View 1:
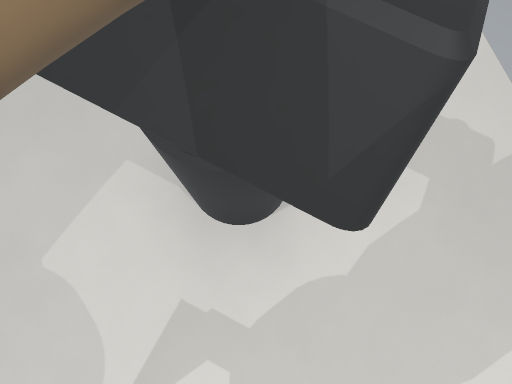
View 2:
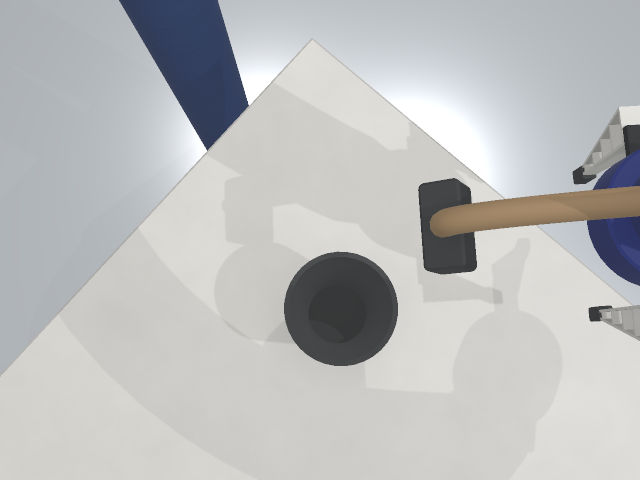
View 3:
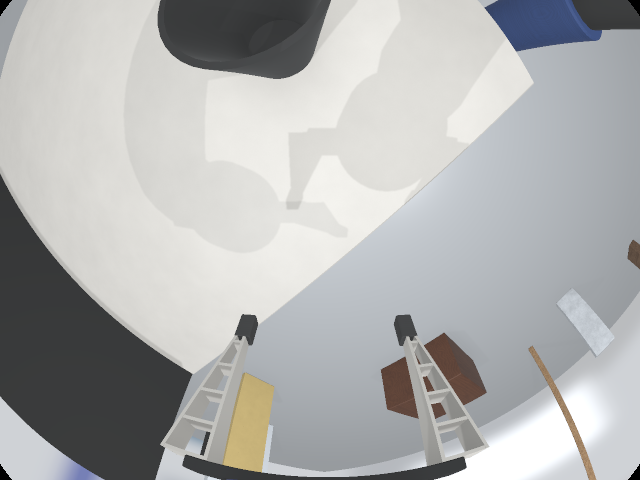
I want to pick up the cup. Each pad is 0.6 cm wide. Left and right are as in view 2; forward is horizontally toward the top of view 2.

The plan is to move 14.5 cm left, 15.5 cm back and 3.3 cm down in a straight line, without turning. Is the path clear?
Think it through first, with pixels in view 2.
Path of the gripper's tip: [587, 244] to [373, 470]
Height above the table: 8.8 cm to 5.4 cm
Nothing is in the way.
Answer: Yes.
